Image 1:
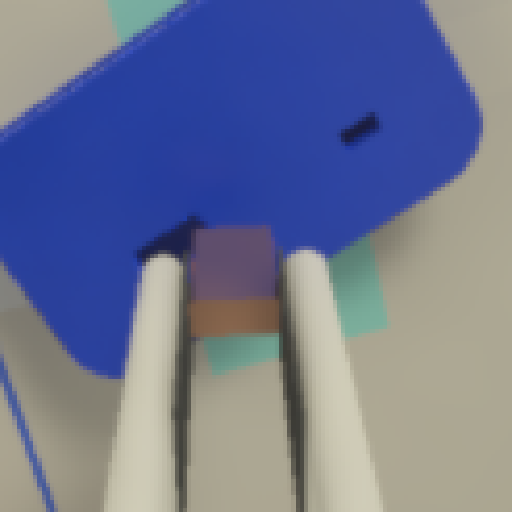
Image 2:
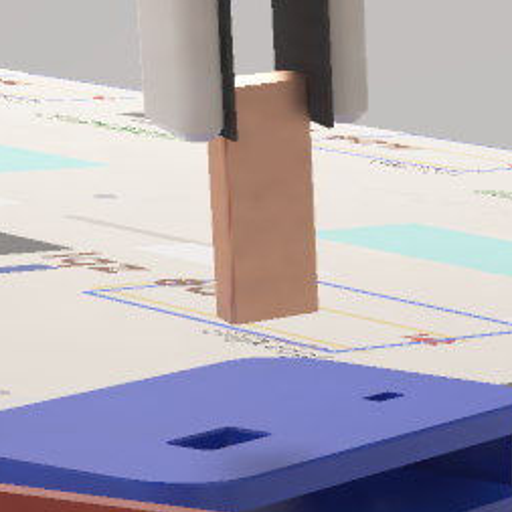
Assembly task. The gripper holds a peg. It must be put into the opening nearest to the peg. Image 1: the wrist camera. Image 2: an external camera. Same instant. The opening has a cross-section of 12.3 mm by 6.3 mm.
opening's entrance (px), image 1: [174, 250]
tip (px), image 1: [232, 243]
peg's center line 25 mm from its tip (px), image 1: [234, 310]
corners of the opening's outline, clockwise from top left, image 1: [131, 256], [197, 213], [218, 245], [152, 287]
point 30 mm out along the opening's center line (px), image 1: [188, 311]
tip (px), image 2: [268, 313]
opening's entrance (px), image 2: [219, 438]
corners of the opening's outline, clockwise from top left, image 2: [164, 443], [229, 426], [273, 433], [209, 450]
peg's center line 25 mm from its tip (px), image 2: [257, 97]
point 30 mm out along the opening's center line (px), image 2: [221, 173]
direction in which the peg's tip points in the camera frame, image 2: [0.01, 0.93, 0.37]
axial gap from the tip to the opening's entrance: 13.3 mm
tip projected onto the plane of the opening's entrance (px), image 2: [266, 426]
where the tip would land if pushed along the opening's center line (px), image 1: [223, 221]
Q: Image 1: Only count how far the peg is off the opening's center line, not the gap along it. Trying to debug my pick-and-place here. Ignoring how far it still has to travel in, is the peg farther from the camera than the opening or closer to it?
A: Closer
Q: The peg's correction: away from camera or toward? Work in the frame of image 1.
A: Away from the camera.
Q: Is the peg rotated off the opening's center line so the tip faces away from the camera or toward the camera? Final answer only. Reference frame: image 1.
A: toward
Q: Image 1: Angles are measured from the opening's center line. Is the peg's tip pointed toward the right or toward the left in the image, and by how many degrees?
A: Toward the right, 7°
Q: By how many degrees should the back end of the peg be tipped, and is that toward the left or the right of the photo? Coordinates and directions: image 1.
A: 7°, toward the right.
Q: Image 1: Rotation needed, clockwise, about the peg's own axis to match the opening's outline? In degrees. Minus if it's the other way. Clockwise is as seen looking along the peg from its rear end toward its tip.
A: -30
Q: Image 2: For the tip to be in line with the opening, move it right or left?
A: left
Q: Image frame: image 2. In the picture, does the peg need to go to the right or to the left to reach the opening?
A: It needs to go to the left.
